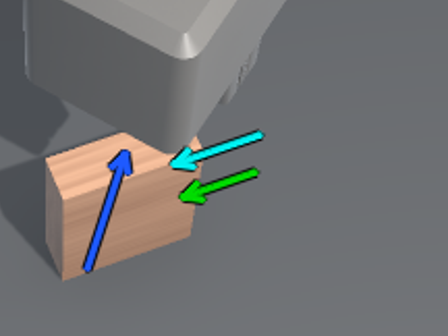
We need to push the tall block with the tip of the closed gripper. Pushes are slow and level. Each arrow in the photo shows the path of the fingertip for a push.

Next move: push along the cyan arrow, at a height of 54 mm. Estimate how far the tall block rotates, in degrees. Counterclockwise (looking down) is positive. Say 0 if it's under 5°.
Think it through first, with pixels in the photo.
The push goes from (259, 135) to (174, 164).
In the photo, it goes mostly left.
The center of mass is at (121, 199). Projected to the push's height, it's at (122, 181).
The push's line passes through the center of mass.
Pushing left, through the center of mass, slides it with almost no turn.
Answer: 0
